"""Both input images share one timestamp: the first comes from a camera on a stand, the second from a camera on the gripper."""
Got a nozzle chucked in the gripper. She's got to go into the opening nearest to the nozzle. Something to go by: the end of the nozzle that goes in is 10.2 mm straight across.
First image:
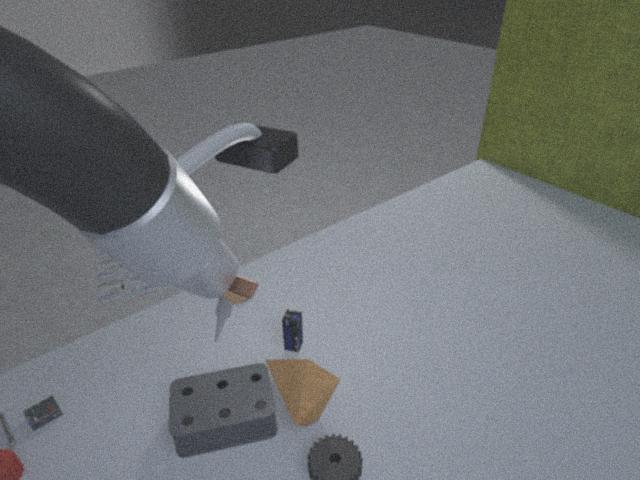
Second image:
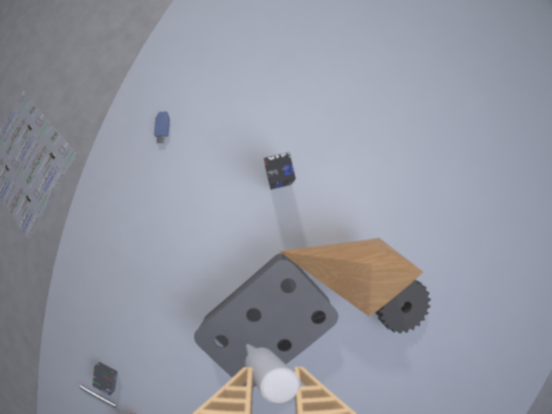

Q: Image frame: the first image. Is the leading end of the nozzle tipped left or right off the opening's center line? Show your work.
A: Leading end at (215, 341)
50 mm back along its center line: (225, 303)
If it were straight, that would be at (207, 303)
The difference has a component of 17.9 px right
At about 1.1 px/mm, that's 17.9 / 1.1 = 16.3 mm
Its tail end leans asin(16.3 / 50) = 19° that way, so its leading end points left
Final answer: Left

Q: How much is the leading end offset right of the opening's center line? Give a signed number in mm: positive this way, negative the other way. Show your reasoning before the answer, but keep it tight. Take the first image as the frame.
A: Leading end at (215, 341), opening at (222, 384)
Gap along the axis ≈ 61.8 mm
Pushed straight in, it lands at (224, 382)
Its miss has a component of 2.2 px right
Scale that way ≈ 0.97 px/mm
Offset = 2.2 / 0.97 = 2.3 mm
Final answer: 2.3
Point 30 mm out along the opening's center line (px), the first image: (218, 365)
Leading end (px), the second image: (247, 345)
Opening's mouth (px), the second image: (253, 315)
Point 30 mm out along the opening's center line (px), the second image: (251, 329)
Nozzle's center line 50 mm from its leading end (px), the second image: (267, 370)
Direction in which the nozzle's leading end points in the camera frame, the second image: [-0.25, 0.23, 0.94]
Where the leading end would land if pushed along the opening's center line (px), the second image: (254, 311)

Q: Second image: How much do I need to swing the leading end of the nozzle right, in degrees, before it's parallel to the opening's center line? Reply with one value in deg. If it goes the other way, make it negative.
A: 11
